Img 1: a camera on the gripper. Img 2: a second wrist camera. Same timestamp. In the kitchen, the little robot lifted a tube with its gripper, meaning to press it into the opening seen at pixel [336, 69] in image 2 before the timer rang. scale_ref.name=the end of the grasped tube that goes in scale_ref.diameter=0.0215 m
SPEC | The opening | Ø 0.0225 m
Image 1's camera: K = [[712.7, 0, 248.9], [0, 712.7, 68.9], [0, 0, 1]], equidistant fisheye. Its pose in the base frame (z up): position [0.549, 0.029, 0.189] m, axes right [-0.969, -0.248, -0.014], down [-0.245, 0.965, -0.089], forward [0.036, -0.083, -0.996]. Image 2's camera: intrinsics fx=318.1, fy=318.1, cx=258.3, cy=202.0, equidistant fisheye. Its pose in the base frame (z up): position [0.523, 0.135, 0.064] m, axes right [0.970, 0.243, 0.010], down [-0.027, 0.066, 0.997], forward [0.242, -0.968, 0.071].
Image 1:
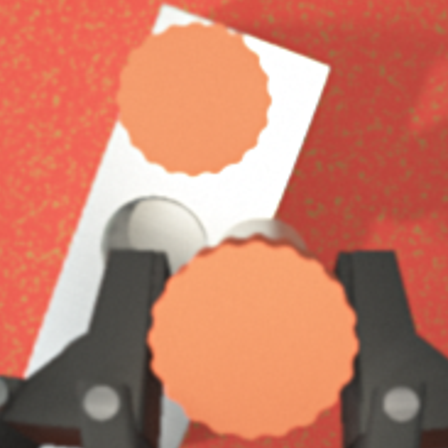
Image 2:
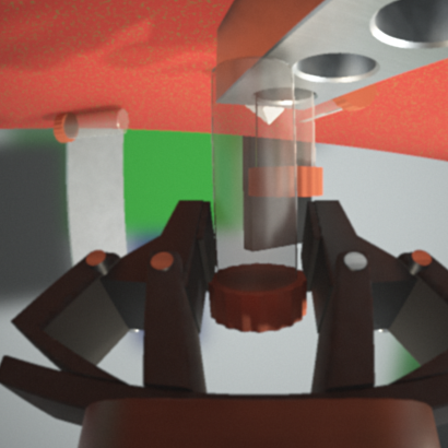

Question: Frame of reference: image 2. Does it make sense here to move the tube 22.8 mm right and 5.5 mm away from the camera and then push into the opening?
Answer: Yes. It's already straight, so go ahead.
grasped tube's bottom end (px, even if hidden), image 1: [260, 264]
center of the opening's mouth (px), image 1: [154, 249]
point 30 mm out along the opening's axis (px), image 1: [130, 276]
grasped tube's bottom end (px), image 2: [251, 68]
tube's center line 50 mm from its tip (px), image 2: [256, 258]
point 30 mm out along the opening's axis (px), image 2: [340, 176]
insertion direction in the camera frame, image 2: [-0.01, -1.00, -0.07]
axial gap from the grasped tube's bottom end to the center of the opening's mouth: 1.4 mm
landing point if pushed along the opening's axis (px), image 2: [251, 64]
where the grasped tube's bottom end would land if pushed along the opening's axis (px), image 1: [260, 263]

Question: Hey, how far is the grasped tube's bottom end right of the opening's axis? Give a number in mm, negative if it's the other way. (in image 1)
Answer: +23.3

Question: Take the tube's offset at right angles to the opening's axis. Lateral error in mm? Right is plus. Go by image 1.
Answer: 23.3 mm
